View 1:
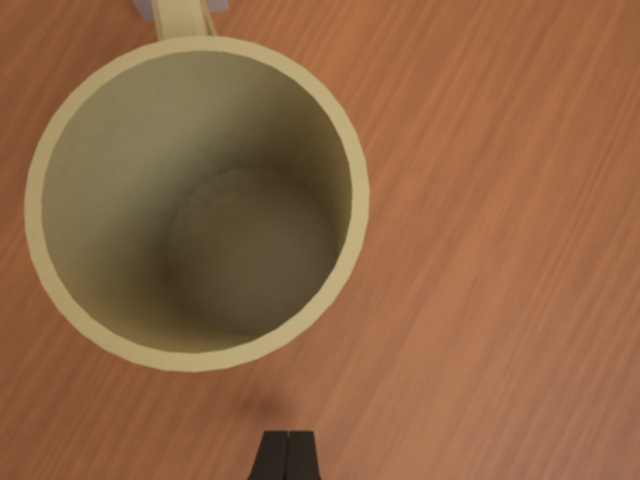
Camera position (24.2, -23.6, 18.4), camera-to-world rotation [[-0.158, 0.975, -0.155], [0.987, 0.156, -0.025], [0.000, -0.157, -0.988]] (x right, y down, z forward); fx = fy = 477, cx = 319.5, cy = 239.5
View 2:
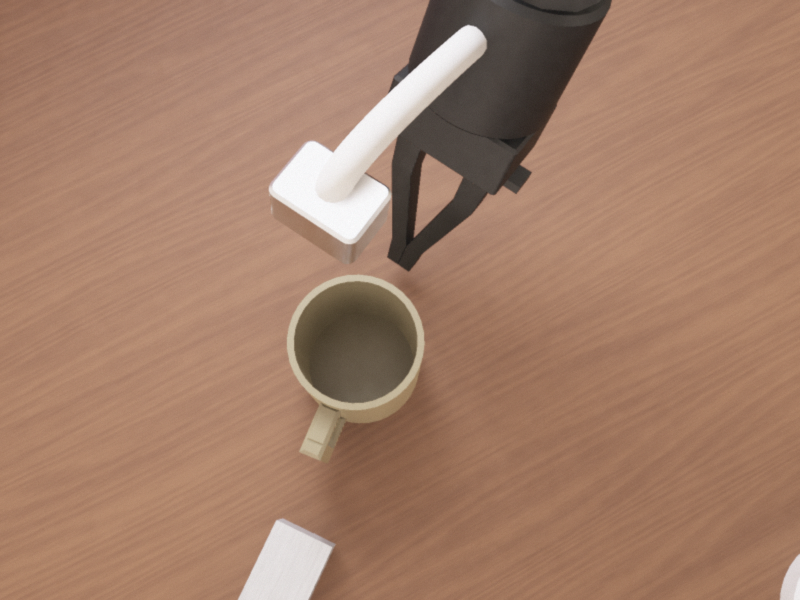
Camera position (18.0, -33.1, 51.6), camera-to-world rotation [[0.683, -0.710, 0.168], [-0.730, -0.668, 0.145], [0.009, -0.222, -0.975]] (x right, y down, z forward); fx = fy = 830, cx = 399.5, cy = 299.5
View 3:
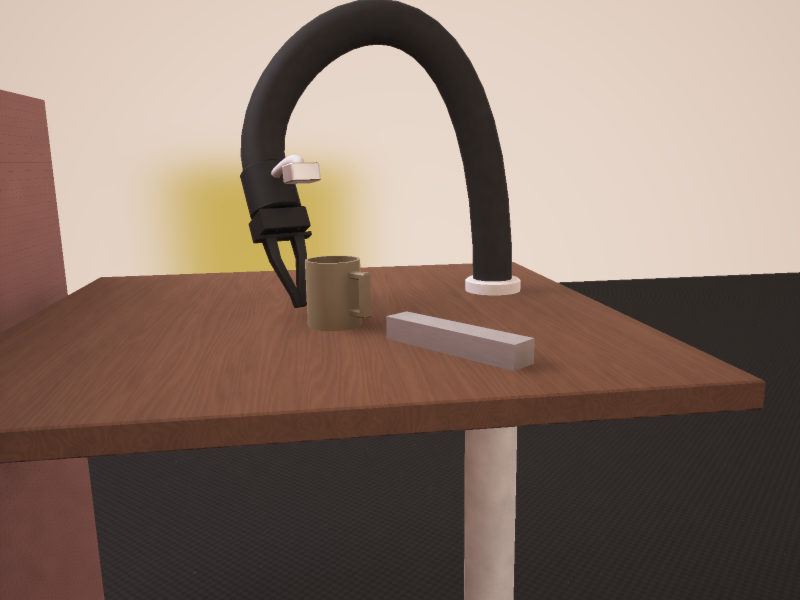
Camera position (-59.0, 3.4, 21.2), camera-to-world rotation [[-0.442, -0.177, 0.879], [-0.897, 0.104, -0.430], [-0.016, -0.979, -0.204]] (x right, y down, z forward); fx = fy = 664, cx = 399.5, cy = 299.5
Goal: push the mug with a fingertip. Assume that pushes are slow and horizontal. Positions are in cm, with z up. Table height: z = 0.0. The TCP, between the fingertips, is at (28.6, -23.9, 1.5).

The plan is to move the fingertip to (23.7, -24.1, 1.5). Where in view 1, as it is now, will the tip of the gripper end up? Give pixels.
(308, 299)

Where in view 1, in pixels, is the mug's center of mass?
(234, 214)

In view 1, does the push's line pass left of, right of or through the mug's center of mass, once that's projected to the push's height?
Right of it

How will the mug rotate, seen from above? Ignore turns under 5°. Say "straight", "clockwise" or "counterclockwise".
counterclockwise
